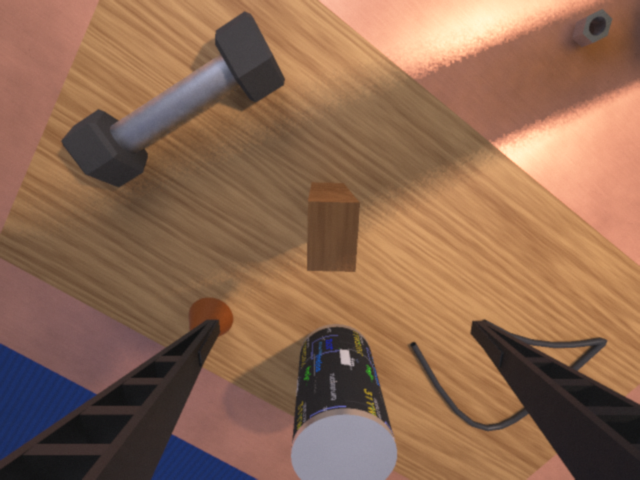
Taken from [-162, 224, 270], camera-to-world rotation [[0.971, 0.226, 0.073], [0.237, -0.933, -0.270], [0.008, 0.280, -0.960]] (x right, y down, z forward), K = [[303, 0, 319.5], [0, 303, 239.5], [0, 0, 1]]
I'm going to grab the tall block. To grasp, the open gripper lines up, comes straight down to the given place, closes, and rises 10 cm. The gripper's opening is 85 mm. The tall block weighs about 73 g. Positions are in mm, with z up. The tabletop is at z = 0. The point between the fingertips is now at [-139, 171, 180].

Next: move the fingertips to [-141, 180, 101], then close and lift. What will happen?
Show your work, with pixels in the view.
Open fingertips: [261, 236] and [407, 237]
Their height above the table: 101 mm
Way in: clear.
The fingers overlap it by 6 mm from their tips.
Width at the pads: 27 mm
Once gripped, the pads press on it head-on.
Weight: about 73 g
Center of mass: [329, 217], 2 mm horizontally from the middle of where it's gripped
The pads can hold that.
Answer: It's held firmly, and lifts cleanly.

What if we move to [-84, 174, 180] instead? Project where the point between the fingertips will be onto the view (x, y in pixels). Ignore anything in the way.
[499, 350]

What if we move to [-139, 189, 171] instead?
[356, 268]

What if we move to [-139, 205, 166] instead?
[367, 222]
